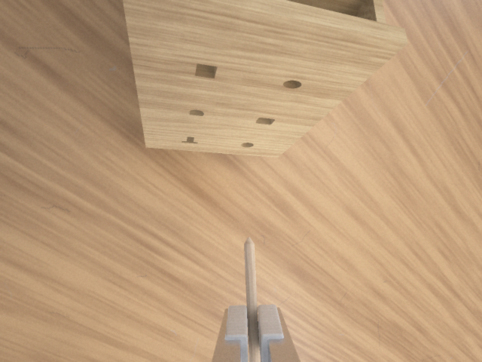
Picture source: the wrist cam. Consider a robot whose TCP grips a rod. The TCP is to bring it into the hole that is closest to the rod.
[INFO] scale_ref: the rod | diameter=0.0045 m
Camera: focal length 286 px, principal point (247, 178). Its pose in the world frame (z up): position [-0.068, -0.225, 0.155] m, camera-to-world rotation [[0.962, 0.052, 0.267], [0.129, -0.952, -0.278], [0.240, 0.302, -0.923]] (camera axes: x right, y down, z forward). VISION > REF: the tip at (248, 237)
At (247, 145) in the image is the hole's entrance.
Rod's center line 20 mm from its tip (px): (251, 285)
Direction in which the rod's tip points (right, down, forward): [-0.05, -0.98, 0.19]

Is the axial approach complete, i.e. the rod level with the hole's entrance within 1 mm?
No
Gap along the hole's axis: 43.1 mm
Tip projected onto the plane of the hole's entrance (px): (246, 144)

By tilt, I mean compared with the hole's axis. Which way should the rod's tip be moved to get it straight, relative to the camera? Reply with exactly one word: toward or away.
away

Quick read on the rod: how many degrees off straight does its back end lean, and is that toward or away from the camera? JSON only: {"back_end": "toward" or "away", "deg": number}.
{"back_end": "away", "deg": 4}

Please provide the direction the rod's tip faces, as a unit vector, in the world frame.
[-0.04, 0.87, -0.49]

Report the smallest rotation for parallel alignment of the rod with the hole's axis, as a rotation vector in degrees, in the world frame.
[-3, -1, -2]

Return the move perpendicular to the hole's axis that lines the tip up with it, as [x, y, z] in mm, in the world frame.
[0.4, -0.2, -0.3]

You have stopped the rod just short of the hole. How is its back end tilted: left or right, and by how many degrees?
Right, 2°

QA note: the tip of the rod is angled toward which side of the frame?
Left

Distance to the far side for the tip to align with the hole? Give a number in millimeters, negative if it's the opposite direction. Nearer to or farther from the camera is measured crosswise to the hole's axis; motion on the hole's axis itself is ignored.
+0.4
